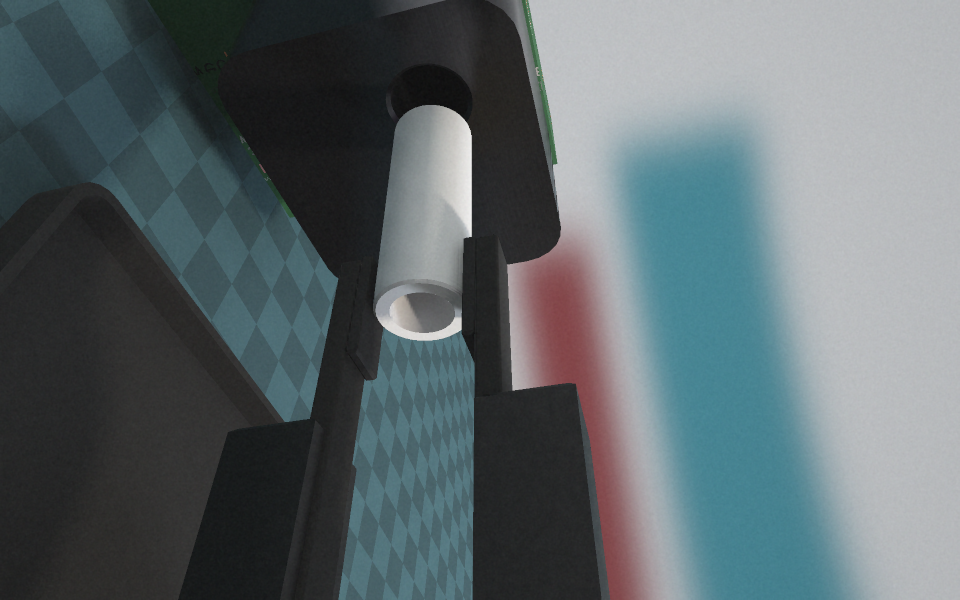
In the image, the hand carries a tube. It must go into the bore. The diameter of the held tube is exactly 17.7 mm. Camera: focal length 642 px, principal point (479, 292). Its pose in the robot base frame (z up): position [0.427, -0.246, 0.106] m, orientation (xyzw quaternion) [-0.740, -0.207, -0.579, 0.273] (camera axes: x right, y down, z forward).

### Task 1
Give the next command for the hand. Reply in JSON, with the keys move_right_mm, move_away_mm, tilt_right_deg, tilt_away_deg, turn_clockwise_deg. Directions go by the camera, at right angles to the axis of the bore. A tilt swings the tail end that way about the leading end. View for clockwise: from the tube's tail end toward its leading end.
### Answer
{"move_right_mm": -1.4, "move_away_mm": -3.8, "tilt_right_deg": 0, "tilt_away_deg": 0, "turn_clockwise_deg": 0}
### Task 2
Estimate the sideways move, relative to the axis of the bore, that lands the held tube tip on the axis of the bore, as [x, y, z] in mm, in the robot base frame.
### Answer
[-4.0, 0.0, 0.1]
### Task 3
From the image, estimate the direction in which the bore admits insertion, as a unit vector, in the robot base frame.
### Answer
[0.00, 1.00, 0.00]
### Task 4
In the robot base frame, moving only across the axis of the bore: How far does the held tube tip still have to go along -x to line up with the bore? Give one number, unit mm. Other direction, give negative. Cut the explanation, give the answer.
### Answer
4.0
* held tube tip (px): (433, 138)
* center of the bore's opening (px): (429, 103)
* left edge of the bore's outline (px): (390, 99)
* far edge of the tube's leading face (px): (430, 168)
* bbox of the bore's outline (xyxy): [390, 67, 468, 135]
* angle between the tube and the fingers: 2 deg
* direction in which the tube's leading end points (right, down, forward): [-0.01, -0.77, 0.64]
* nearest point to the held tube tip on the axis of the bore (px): (427, 123)
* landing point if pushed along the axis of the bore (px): (434, 117)
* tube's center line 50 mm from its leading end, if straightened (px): (422, 307)
